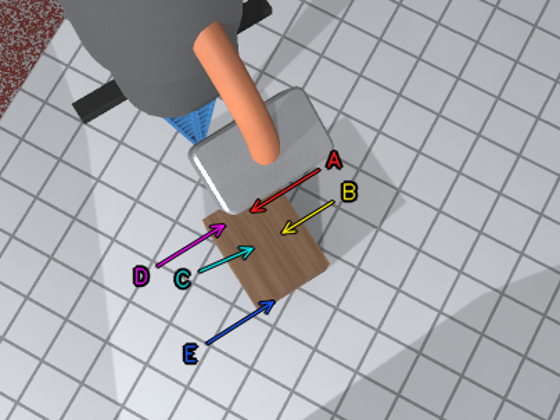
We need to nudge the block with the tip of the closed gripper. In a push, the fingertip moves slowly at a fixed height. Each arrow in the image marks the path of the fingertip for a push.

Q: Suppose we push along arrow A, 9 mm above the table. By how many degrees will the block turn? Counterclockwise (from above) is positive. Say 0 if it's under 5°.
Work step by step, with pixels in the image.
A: The push goes from [318, 169] to [252, 211].
In the image, it goes mostly left.
The center of mass is at [265, 245].
The push's line passes above the center of mass.
Pushing left, above the center of mass, turns it counterclockwise.
Answer: 28
